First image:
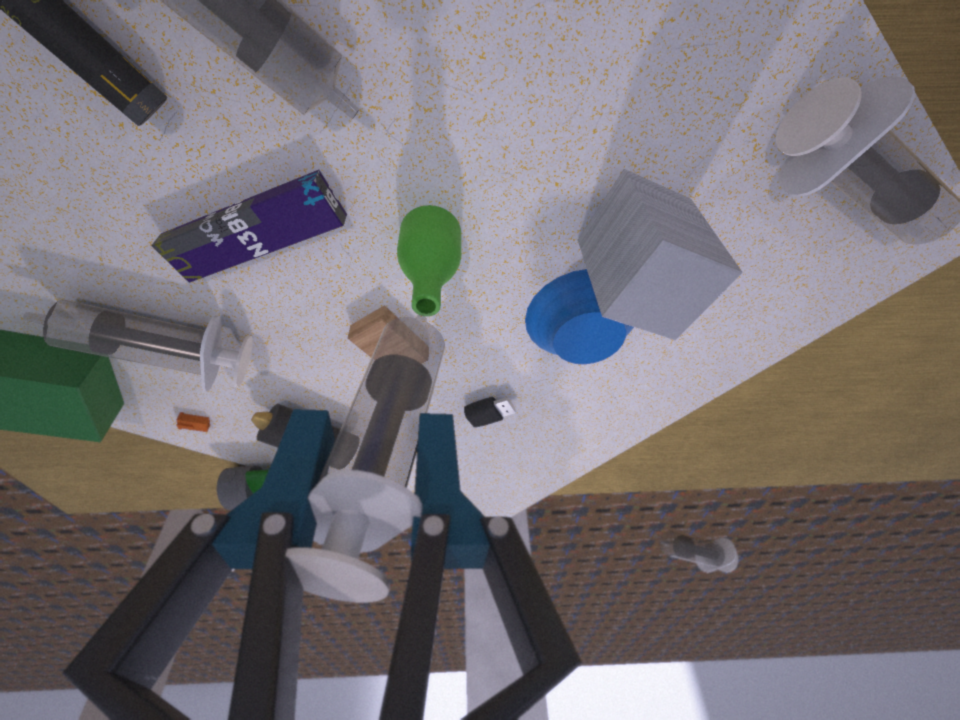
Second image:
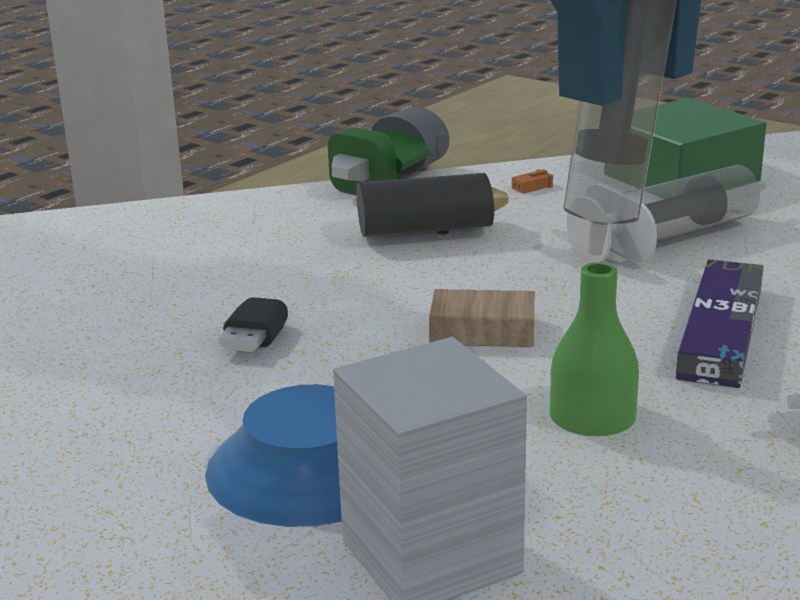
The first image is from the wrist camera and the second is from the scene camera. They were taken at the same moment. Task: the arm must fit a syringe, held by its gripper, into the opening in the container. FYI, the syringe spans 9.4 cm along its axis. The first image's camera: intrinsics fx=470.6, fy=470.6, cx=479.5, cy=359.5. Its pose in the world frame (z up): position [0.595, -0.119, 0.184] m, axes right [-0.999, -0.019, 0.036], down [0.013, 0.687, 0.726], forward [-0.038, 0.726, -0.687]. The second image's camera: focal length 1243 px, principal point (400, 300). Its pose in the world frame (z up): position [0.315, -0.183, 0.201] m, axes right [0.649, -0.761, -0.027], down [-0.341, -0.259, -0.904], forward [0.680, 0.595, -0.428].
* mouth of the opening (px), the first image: (425, 306)
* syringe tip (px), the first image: (421, 318)
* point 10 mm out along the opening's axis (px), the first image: (424, 324)
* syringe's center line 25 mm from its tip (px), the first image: (404, 367)
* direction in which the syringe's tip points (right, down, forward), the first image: [0.13, -0.70, 0.70]
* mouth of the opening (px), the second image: (599, 269)
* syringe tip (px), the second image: (594, 253)
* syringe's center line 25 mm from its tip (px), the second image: (607, 171)
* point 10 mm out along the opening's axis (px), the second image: (600, 237)
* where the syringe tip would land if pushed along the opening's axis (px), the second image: (594, 265)
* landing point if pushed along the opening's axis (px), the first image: (422, 312)
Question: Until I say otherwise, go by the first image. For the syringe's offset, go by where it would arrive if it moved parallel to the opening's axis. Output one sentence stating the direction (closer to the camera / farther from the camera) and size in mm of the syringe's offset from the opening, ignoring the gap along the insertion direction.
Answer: The syringe is 3.0 mm farther from the camera.
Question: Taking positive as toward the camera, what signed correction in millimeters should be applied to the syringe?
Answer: +3.0 mm
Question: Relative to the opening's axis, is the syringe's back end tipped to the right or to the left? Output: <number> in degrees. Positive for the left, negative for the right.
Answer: 10
